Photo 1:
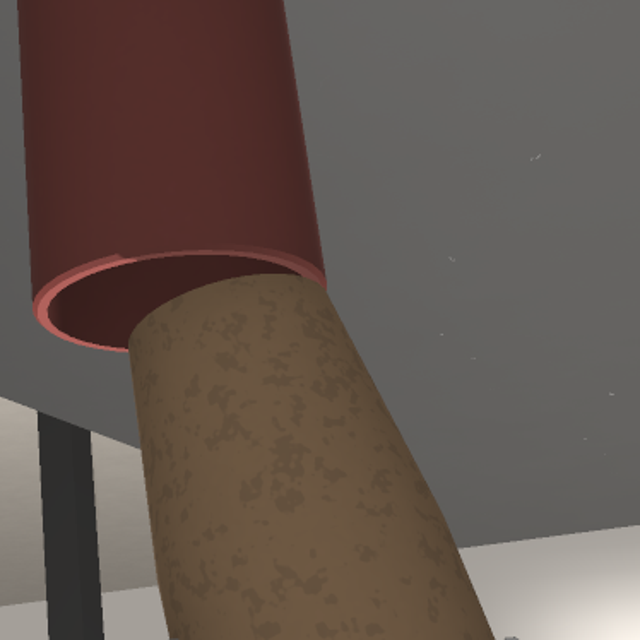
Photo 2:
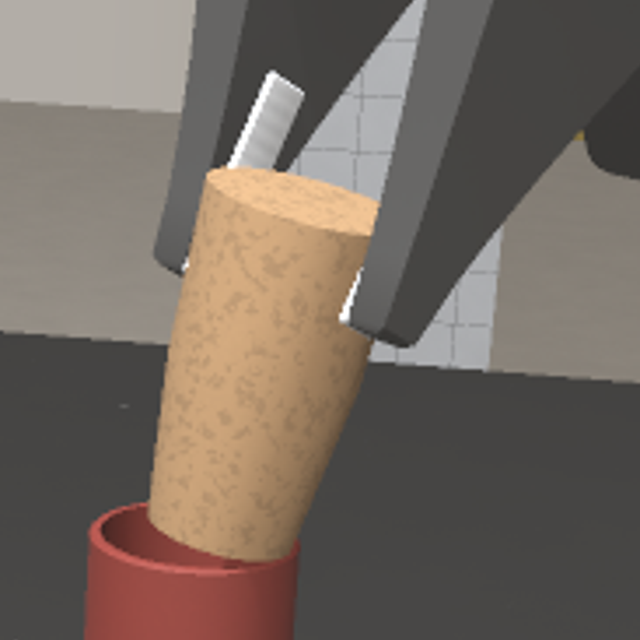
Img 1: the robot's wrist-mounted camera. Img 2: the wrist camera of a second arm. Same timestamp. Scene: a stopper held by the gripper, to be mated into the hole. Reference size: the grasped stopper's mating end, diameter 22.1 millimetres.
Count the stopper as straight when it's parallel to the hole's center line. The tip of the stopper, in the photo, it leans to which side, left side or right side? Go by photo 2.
left

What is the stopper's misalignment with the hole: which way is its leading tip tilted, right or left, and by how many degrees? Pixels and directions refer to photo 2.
Left, 11 degrees

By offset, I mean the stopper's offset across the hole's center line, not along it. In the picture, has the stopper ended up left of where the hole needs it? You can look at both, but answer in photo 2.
No

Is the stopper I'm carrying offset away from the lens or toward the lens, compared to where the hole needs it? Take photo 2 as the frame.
It's offset toward the lens.
